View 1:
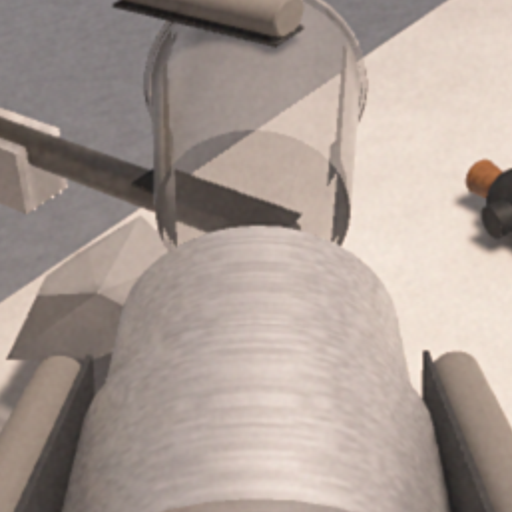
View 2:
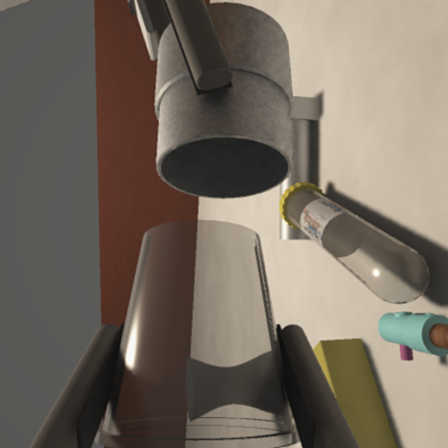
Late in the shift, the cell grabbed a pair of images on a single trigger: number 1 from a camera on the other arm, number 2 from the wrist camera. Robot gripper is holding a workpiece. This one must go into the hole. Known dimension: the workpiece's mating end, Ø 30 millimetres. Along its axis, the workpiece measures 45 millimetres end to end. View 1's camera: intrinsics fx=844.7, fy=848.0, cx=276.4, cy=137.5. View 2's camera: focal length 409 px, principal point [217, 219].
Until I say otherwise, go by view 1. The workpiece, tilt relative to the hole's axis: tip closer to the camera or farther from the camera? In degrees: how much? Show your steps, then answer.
Tip at [253, 215]
30 mm back along its center line: [255, 122]
If it were straight, that would be at [255, 122]
The difference has a component of 0.0 px farther from the camera
At about 4.79 px/mm, that's 0.0 / 4.79 = 0.0 mm
Its rear end leans asin(0.0 / 30) = 0° that way
Final answer: 0°
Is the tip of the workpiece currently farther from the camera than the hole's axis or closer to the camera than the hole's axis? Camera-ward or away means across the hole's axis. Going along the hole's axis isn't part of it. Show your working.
View 1: tip at [253, 215], hole at [259, 339]
View 2: tip at [202, 240], hole at [224, 171]
Let g be the gap along the axis, d the offset away from view 1's camera, and s the offset to the right in view 1
s ≈ -1.2 mm
In view 1 it looks 18.3 mm out along the axis: 0.68 g - 0.73 d - 0.01 s = 18.3
In view 2 it looks -5.9 mm across the axis (right is positive): 1.0 d - 0.01 s = -5.9
Solving: g = 20.5 mm, d = -5.9 mm
Final answer: Closer
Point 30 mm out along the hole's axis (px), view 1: [260, 213]
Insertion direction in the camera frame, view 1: [0.01, 0.49, -0.87]
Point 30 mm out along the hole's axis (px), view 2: [225, 277]
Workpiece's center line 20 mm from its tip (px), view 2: [200, 319]
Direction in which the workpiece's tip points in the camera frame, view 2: [0.00, -0.93, 0.36]
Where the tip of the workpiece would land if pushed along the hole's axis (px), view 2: [203, 169]
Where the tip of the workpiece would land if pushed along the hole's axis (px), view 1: [251, 305]
